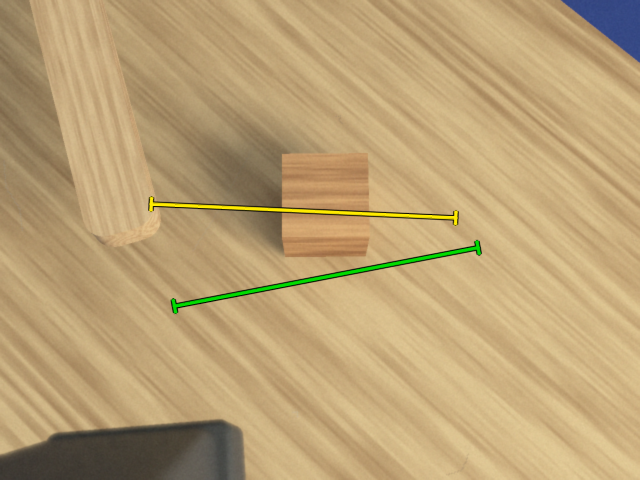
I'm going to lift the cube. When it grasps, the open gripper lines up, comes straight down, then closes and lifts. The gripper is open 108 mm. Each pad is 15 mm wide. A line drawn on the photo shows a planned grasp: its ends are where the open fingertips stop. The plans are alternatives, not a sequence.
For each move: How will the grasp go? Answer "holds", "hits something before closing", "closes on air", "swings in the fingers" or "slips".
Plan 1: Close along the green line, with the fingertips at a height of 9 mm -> slips
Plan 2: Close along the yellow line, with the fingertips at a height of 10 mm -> hits something before closing
